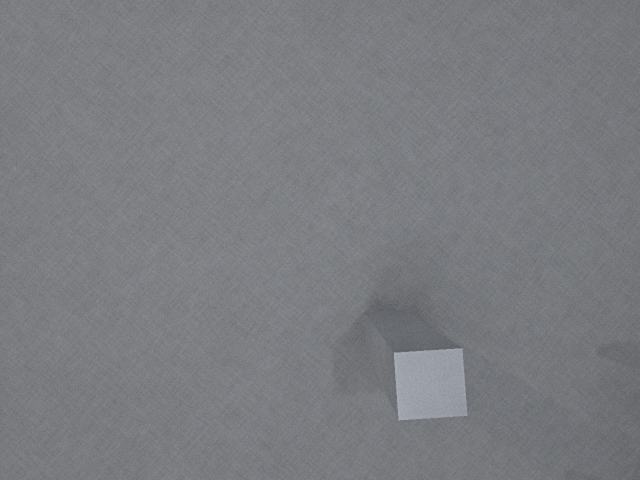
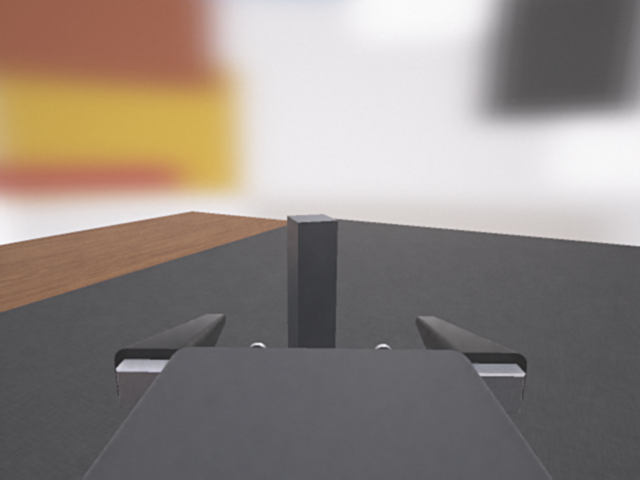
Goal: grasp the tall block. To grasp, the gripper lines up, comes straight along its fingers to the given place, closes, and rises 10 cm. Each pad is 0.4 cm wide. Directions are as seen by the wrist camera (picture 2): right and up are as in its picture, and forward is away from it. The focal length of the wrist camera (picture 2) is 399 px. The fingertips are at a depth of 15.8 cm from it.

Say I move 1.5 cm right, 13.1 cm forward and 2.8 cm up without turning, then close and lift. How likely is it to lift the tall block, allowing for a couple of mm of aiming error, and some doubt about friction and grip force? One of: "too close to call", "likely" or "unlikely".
unlikely

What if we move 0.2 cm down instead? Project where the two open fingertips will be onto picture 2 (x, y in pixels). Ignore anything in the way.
(225, 324) and (415, 326)

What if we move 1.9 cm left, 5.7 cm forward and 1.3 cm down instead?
(215, 321) and (354, 323)
